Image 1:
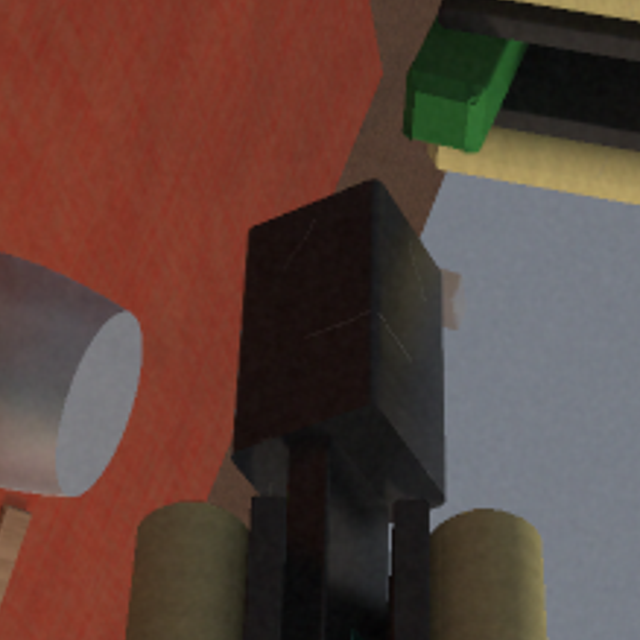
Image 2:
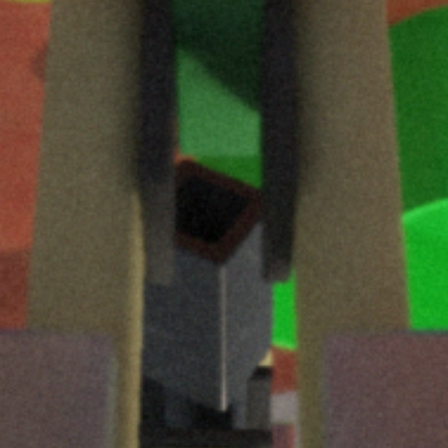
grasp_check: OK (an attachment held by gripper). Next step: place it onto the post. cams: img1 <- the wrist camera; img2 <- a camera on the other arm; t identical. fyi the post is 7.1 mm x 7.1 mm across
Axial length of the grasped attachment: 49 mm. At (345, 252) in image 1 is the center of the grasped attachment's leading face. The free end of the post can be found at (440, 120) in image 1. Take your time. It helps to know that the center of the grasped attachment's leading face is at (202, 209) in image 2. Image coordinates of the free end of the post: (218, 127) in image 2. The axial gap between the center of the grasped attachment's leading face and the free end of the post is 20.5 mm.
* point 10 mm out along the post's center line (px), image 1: (405, 192)
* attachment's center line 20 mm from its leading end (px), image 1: (340, 440)
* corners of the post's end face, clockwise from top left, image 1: (409, 84), (476, 100), (469, 155), (405, 139)
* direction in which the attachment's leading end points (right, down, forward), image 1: [0.03, -0.78, 0.62]
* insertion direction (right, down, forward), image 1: [0.33, -0.73, 0.60]
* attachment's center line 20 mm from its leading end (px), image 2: (204, 333)
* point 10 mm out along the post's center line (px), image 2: (218, 177)
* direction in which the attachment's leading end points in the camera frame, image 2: [-0.01, -0.75, -0.66]
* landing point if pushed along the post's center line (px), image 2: (200, 110)
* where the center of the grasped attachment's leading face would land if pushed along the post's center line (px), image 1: (421, 100)
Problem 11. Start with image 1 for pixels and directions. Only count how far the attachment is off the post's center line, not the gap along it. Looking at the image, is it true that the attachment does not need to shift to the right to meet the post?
No
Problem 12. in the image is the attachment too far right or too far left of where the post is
too far left
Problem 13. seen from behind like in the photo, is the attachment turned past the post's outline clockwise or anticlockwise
anticlockwise
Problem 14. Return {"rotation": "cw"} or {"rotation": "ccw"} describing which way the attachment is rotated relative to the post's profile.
{"rotation": "ccw"}
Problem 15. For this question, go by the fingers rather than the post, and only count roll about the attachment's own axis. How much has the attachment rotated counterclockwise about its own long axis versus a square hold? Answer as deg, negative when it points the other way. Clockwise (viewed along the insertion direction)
29
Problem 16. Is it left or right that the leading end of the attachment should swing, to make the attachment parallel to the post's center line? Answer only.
right
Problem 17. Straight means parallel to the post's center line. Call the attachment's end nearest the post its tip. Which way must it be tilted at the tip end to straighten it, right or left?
right
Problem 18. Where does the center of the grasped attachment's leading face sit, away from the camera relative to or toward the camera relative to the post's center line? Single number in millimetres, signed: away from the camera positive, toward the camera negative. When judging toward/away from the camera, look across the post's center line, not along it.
-1
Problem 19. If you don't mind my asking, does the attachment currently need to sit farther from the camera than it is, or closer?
farther
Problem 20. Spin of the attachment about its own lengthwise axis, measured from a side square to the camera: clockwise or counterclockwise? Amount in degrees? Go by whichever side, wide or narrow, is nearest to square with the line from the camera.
29° counterclockwise
